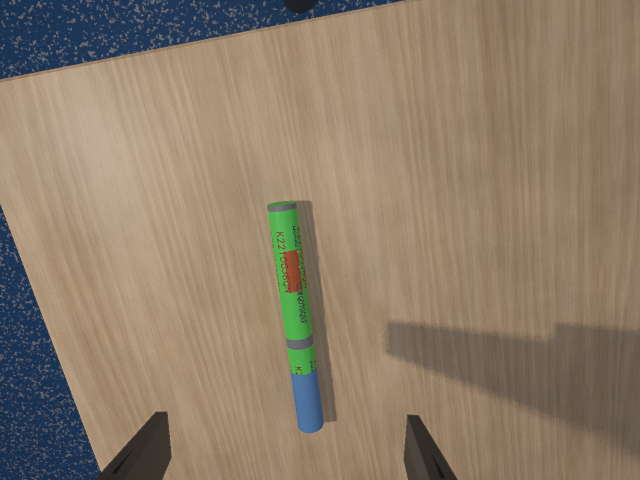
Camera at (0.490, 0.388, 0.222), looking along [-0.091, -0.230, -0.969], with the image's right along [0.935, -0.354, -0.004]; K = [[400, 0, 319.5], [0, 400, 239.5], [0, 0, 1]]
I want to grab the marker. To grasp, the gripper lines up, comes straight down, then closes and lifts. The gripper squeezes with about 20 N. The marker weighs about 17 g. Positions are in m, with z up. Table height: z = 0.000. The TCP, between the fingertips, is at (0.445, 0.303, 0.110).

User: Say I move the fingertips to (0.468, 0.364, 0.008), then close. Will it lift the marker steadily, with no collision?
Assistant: Yes.

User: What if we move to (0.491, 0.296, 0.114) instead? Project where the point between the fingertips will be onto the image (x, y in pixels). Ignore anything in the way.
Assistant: (427, 419)

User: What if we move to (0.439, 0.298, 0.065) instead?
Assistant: (287, 374)
